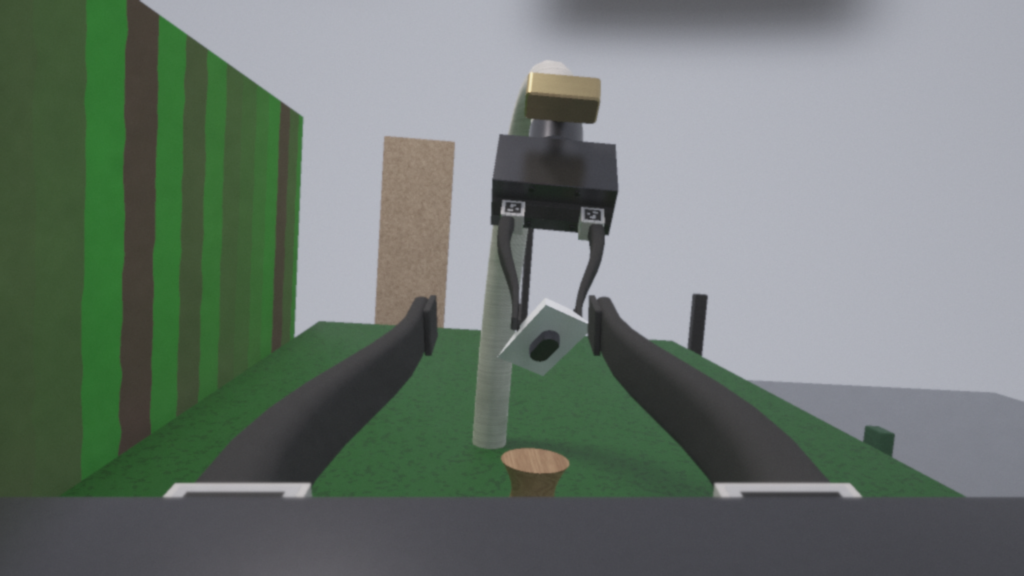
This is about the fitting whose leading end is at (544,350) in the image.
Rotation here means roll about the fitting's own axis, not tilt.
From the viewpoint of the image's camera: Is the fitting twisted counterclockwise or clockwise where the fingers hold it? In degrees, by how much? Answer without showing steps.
Clockwise, 27°
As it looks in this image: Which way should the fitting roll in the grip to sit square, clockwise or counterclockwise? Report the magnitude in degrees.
Counterclockwise, 27°
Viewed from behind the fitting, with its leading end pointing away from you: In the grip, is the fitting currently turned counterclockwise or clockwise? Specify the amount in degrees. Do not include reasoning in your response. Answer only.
Counterclockwise, 27°
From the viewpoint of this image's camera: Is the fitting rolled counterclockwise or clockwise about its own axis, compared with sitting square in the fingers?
Clockwise
